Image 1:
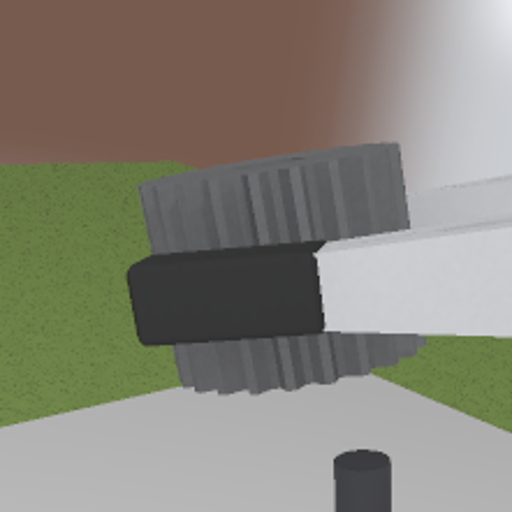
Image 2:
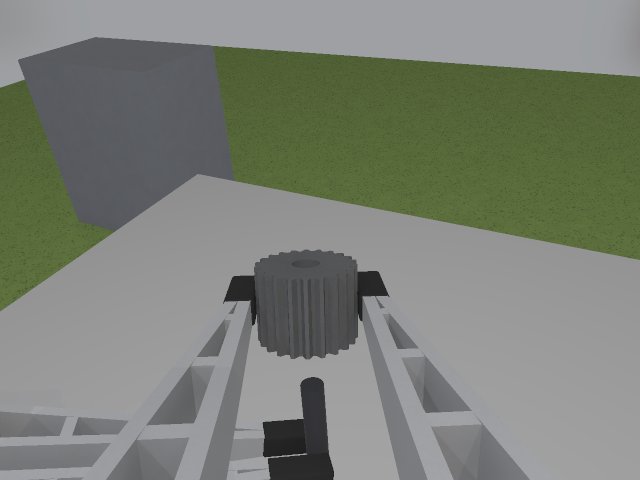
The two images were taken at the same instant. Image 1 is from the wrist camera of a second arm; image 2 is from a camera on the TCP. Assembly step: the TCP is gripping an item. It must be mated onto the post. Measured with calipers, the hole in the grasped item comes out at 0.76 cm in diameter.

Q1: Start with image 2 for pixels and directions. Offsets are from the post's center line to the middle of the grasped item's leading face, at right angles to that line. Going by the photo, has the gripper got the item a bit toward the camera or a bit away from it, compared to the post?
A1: A bit away from the camera, 6.4 mm.

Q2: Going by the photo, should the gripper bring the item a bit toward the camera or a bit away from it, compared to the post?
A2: A bit toward the camera, 6.4 mm.

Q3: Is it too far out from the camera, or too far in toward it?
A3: Too far out from the camera, 6.4 mm.

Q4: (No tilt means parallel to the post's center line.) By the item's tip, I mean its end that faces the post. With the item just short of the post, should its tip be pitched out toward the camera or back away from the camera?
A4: Back away from the camera

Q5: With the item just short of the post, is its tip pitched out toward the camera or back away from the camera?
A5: Out toward the camera

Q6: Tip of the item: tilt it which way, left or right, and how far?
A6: 3° to the right

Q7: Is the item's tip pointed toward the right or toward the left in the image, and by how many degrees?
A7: Toward the left, 3°

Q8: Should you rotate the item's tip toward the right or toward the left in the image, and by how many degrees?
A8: Toward the right, 3°
